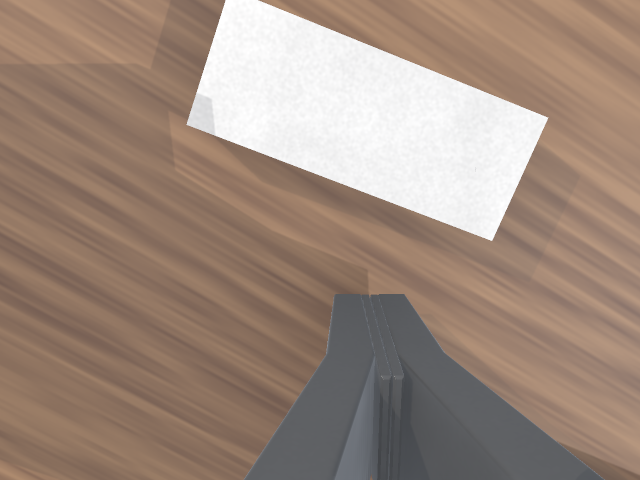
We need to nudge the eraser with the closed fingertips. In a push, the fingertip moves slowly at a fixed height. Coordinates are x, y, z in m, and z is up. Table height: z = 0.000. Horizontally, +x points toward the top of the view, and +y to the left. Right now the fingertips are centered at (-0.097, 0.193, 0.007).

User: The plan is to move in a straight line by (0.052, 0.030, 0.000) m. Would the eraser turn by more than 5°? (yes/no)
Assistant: yes
